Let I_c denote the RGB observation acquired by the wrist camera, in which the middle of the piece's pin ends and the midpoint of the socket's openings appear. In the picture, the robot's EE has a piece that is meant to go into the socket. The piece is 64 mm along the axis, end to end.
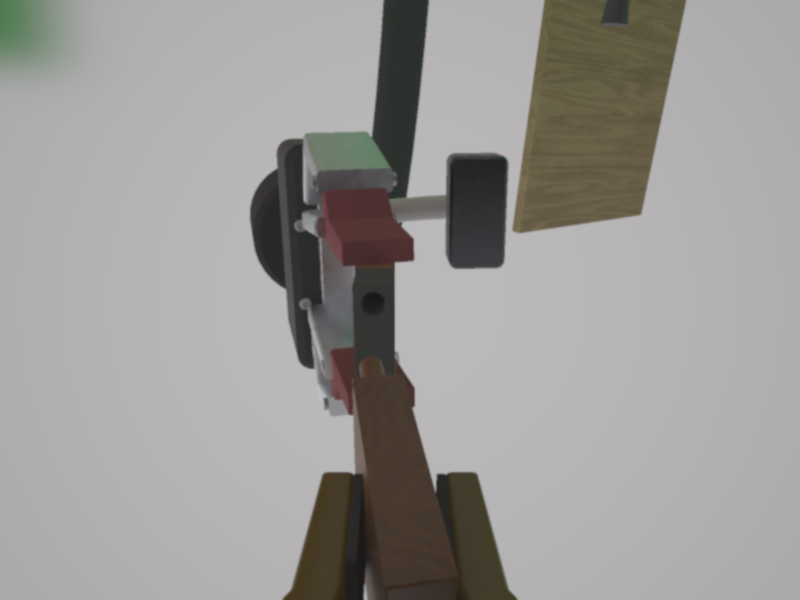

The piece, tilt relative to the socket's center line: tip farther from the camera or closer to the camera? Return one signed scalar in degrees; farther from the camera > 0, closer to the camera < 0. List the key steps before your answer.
Tip at [370, 410]
50 mm back along its center line: [404, 589]
If it were straight, that would be at [359, 554]
The difference has a component of 38.4 px farther from the camera
At about 4.36 px/mm, that's 38.4 / 4.36 = 8.8 mm
Its rear end leans asin(8.8 / 50) = 10° that way, so its tip points closer to the camera
So: -10

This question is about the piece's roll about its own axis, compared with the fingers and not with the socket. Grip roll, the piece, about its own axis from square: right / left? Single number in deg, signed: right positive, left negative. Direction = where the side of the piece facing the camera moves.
1

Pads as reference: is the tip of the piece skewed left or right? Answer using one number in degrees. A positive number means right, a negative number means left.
-9

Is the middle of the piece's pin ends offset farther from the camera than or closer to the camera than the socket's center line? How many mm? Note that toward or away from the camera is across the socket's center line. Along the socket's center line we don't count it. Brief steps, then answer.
Tip at [370, 410], socket at [374, 353]
Gap along the axis ≈ 15.3 mm
Pushed straight in, it lands at [373, 382]
Its miss has a component of 28.2 px farther from the camera
Scale that way ≈ 3.28 px/mm
Offset = 28.2 / 3.28 = 8.6 mm
So: farther, 8.6 mm
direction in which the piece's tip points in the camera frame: [-0.16, -0.51, 0.84]
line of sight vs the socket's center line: 25°
